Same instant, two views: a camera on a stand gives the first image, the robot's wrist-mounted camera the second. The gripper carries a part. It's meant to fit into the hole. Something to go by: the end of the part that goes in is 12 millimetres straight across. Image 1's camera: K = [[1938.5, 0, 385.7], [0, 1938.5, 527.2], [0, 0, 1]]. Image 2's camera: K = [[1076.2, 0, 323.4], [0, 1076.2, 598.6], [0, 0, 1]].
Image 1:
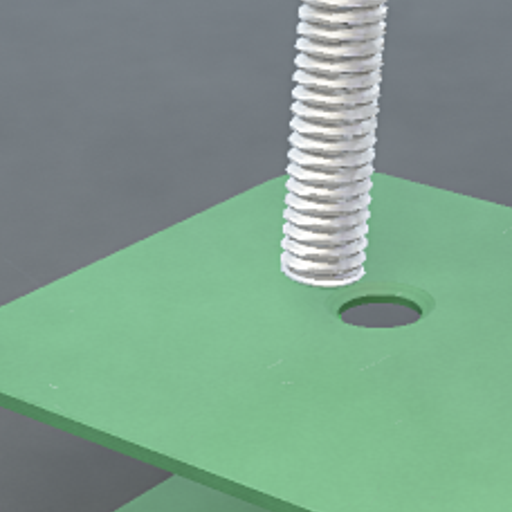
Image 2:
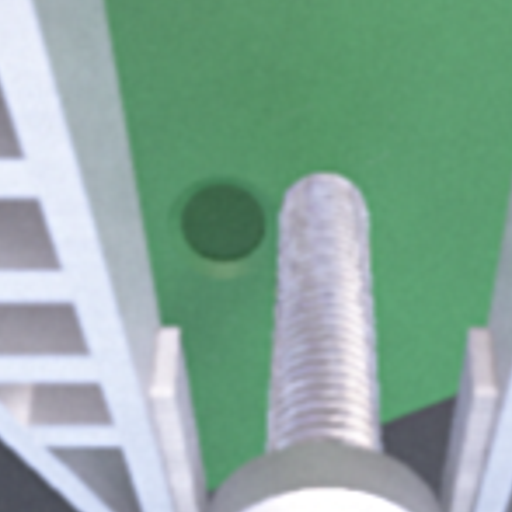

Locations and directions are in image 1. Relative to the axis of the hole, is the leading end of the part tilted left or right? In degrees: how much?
left, 5 degrees
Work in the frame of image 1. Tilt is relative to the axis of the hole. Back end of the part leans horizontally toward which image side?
Right
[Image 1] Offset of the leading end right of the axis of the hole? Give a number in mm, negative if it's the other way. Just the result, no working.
-8
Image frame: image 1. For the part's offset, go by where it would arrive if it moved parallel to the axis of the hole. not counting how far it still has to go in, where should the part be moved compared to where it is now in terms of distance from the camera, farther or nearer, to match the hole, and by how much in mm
farther, 14 mm
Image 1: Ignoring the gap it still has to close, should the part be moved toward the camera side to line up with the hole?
No
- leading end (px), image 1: [321, 272]
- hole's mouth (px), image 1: [379, 304]
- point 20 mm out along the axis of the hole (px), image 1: [378, 177]
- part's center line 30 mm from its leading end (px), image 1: [338, 64]
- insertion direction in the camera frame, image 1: [0.01, 0.85, 0.52]
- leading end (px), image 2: [323, 213]
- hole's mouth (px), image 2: [223, 229]
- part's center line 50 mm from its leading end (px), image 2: [323, 440]
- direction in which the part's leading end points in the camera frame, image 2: [0.00, -0.72, 0.69]
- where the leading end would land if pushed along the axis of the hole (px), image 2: [317, 172]
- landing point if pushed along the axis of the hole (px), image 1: [323, 345]
